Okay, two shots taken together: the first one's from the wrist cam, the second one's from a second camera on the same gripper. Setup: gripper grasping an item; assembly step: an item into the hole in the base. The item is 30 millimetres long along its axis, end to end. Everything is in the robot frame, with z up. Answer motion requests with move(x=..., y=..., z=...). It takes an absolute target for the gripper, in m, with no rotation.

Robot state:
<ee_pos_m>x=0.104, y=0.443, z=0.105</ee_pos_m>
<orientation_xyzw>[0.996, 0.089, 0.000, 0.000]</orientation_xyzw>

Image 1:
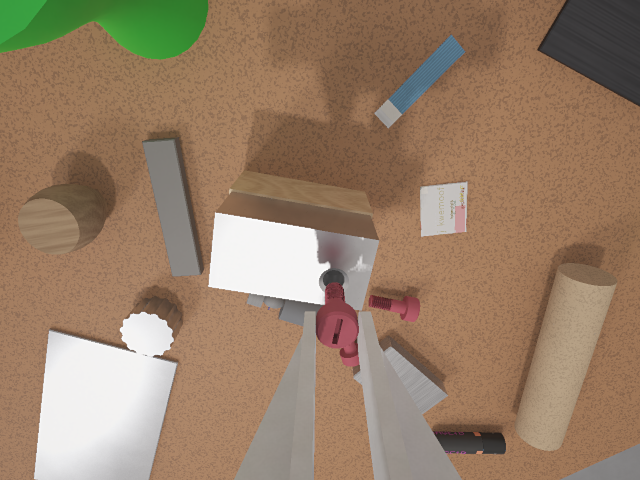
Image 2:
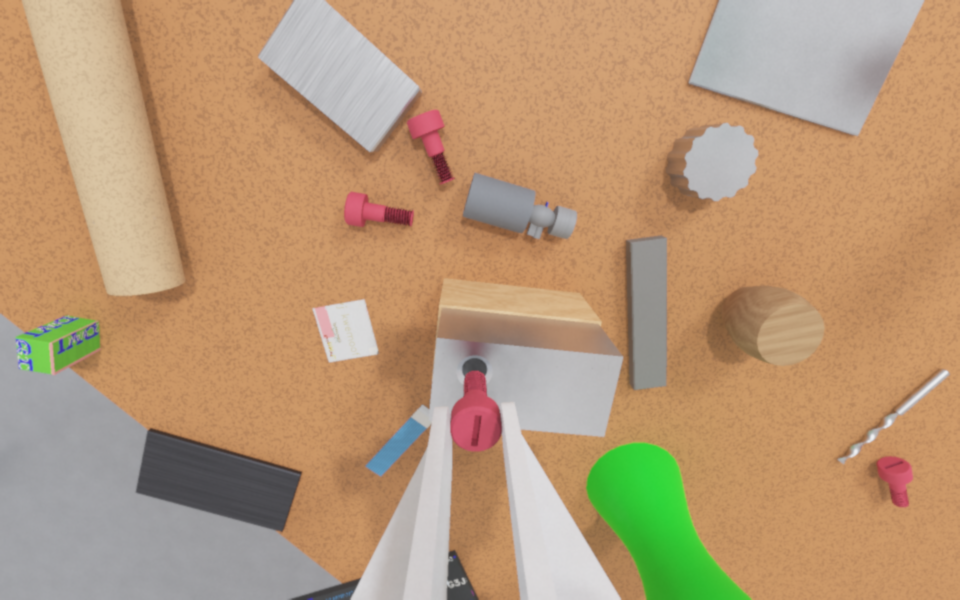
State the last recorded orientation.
[0.996, 0.089, 0.000, 0.000]
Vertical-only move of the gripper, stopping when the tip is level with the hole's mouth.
move(x=0.104, y=0.443, z=0.098)
